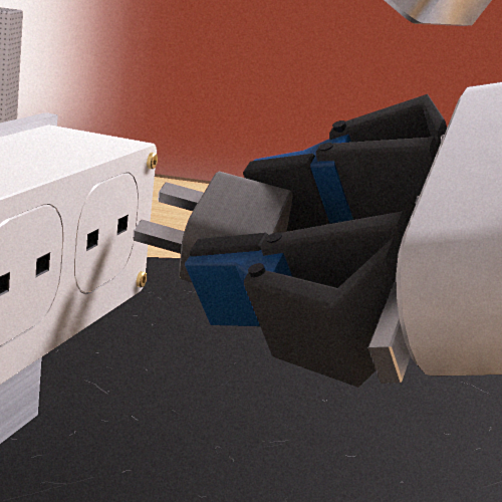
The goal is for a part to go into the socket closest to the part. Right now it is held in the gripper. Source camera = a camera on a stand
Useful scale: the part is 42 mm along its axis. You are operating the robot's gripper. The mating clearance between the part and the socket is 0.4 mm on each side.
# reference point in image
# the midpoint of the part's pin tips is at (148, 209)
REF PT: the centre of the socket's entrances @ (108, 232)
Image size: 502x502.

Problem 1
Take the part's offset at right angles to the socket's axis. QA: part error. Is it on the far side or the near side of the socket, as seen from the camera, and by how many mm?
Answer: Far side, 2 mm
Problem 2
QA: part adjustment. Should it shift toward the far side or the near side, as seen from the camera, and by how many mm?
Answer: Near side, 2 mm
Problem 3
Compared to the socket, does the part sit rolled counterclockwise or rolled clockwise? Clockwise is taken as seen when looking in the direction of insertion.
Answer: counterclockwise
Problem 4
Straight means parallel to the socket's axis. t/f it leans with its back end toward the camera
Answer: false
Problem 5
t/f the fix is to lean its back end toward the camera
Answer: true
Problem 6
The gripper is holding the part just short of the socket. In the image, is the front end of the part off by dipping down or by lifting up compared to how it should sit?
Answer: up
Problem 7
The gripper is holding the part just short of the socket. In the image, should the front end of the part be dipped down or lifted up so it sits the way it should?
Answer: down
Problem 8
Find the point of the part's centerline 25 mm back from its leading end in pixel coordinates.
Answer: (222, 230)
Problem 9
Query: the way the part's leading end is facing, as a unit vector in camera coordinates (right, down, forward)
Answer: [-0.96, -0.26, 0.13]
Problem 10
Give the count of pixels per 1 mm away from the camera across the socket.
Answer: 1.2
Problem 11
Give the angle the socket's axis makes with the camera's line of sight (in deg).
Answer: 67°
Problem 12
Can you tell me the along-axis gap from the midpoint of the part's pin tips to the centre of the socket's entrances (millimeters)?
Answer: 11 mm
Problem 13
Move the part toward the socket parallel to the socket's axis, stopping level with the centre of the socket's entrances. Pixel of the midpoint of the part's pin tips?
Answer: (116, 203)
